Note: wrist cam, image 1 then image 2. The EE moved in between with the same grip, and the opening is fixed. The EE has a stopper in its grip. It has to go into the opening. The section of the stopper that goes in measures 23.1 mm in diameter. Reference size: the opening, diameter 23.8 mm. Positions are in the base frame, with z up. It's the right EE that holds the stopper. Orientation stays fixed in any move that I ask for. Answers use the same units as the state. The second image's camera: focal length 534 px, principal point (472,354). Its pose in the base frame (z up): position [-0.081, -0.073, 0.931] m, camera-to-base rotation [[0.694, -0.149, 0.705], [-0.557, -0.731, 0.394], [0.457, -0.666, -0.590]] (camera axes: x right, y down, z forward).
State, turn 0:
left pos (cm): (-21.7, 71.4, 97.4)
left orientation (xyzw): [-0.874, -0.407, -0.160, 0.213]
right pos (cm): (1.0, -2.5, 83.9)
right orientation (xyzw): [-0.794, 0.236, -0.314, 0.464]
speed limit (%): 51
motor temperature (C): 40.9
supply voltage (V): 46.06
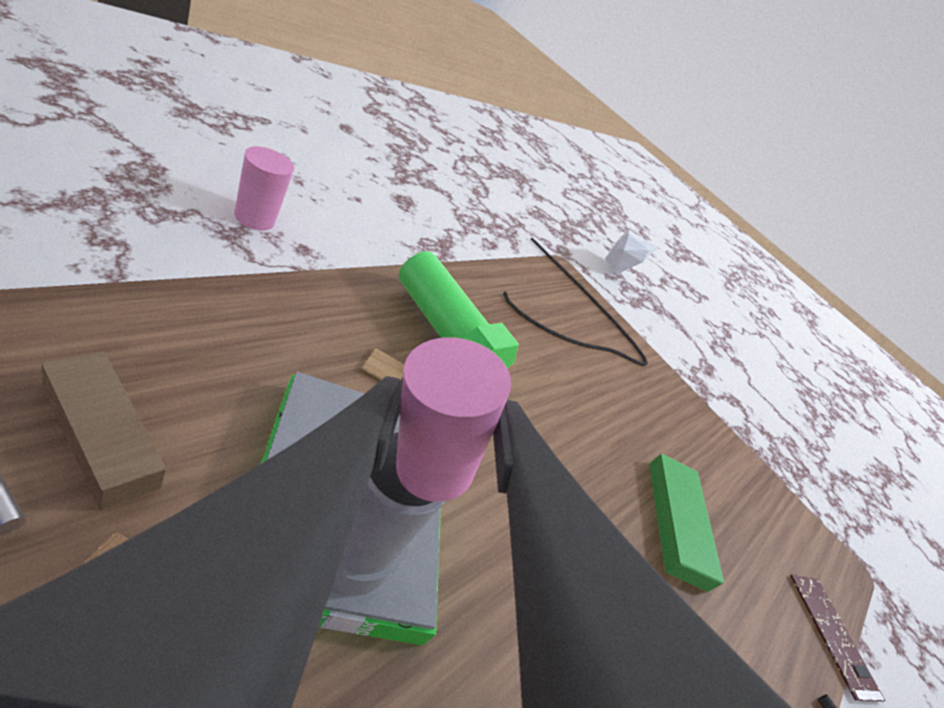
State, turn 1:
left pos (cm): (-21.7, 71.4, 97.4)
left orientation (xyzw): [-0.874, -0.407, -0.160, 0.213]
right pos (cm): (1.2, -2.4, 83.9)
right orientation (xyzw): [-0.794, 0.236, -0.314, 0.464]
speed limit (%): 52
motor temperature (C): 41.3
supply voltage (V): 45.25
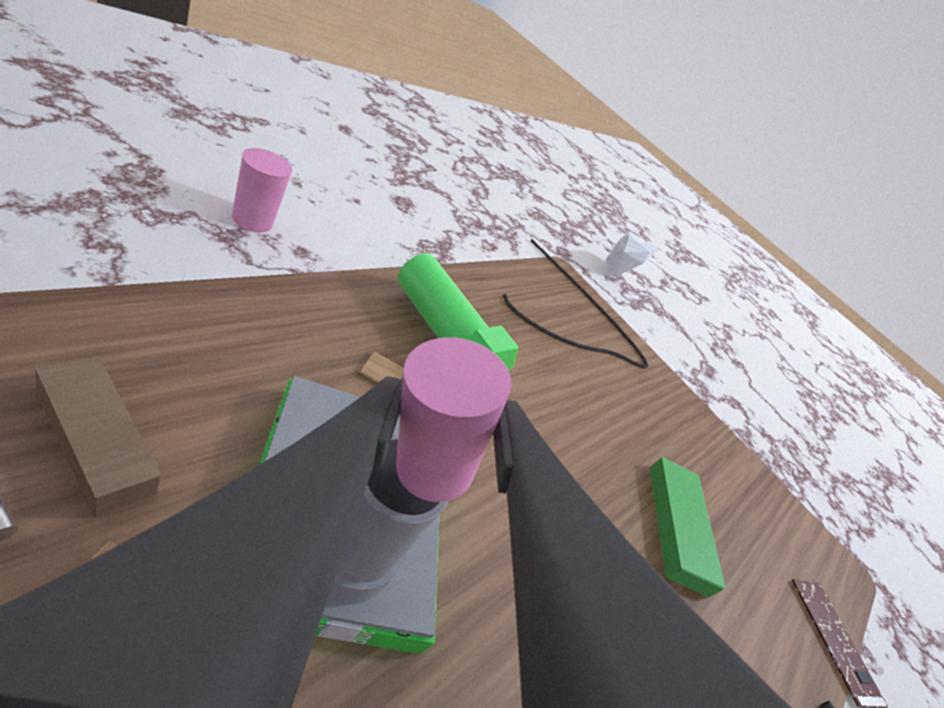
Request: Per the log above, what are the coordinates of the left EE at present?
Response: (-21.7, 71.4, 97.4)
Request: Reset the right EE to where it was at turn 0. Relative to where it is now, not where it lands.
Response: (-0.2, -0.1, 0.0)
